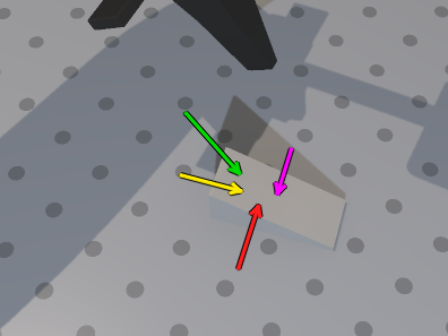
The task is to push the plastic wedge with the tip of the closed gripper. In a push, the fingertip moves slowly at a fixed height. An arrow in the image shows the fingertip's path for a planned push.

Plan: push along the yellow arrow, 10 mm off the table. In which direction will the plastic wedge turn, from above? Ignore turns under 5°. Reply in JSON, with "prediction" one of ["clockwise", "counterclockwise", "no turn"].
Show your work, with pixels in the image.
The push goes from (181, 175) to (240, 190).
In the image, it goes mostly right.
The center of mass is at (262, 198).
The push's line passes through the center of mass.
Pushing right, through the center of mass, slides it with almost no turn.
Answer: {"prediction": "no turn"}
